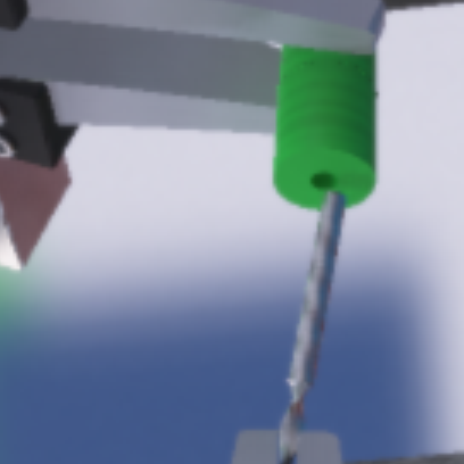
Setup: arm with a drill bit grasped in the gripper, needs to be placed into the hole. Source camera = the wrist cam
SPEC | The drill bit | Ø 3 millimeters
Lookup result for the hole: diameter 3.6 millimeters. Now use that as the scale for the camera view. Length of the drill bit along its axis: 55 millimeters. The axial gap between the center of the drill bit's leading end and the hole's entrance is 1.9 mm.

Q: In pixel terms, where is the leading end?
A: [335, 193]
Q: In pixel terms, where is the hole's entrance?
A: [324, 181]
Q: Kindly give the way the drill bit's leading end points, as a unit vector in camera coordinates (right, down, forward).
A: [0.17, -0.98, 0.14]
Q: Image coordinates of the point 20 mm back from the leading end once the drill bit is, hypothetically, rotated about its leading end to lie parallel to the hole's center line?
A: [331, 331]
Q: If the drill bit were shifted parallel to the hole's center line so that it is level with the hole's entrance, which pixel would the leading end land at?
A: [336, 181]
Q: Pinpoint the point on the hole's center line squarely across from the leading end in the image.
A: [323, 193]
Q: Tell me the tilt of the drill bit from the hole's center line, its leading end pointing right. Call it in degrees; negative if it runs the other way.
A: 8
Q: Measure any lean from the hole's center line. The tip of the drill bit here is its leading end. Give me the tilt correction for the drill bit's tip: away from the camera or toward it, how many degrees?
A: Away from the camera, 20°
